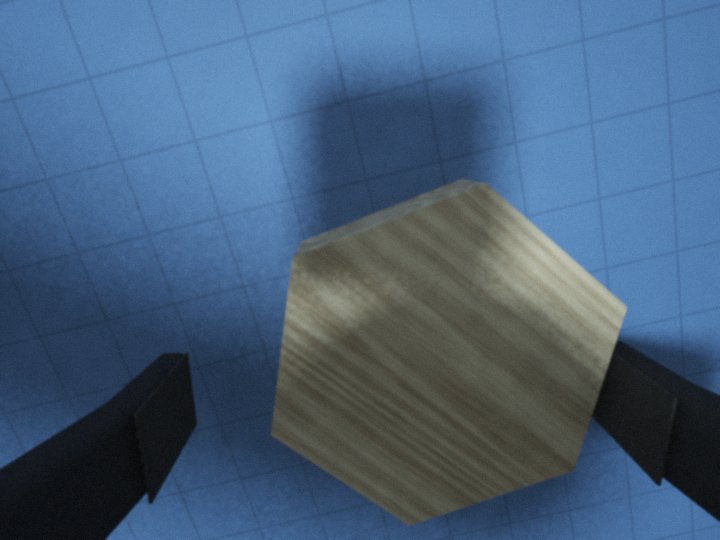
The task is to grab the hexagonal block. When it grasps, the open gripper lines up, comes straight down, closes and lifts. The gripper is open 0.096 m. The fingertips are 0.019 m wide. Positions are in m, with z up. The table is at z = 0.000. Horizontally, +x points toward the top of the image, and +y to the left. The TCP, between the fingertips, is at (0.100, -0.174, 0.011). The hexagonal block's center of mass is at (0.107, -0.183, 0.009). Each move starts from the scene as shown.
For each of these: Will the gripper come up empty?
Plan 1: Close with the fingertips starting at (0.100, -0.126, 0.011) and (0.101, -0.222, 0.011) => No.
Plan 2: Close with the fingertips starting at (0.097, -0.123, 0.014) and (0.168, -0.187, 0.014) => Yes.
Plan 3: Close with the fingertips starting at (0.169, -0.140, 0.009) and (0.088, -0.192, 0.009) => Yes.
